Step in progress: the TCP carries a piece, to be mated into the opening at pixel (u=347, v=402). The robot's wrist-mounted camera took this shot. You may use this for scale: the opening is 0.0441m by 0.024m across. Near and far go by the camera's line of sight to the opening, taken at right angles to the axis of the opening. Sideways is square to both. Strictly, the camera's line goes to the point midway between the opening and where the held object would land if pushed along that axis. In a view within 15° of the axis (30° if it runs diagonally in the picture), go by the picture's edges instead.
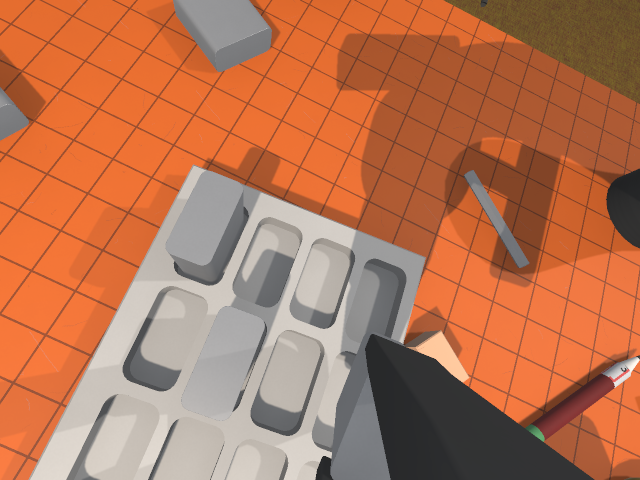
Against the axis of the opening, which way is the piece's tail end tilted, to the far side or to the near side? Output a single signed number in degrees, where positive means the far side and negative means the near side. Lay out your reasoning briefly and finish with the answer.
Leading end at (370, 378)
30 mm back along its center line: (374, 411)
If it were straight, that would be at (396, 384)
The difference has a component of 12.2 px to the near side
At about 2.77 px/mm, that's 12.2 / 2.77 = 4.4 mm
Its tail end leans asin(4.4 / 30) = 8° that way, so its leading end points to the far side
So: -8

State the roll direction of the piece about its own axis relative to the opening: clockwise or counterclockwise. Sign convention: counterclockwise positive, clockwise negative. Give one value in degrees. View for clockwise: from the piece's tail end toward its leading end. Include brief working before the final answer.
Across its leading end, its midline runs from (350, 370) to (391, 387)
Matched to the opening, that would run from (349, 370) to (391, 387)
So it's rolled about 1° clockwise
So: -1

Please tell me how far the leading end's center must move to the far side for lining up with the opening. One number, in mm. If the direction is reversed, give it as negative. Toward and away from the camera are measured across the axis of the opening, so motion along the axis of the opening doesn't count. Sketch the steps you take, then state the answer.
Leading end at (370, 378), opening at (347, 402)
Gap along the axis ≈ 20.5 mm
Pushed straight in, it lands at (357, 375)
Its miss has a component of 2.1 px to the far side
Scale that way ≈ 2.07 px/mm
Offset = 2.1 / 2.07 = 1.0 mm
So: -1.0

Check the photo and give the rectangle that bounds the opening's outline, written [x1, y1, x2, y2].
[307, 347, 383, 461]

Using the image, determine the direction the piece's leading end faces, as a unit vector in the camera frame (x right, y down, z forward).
[0.08, -0.02, 1.00]

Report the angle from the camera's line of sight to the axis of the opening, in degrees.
16

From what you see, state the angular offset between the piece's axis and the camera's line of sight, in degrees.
21

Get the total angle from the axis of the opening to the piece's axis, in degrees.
23
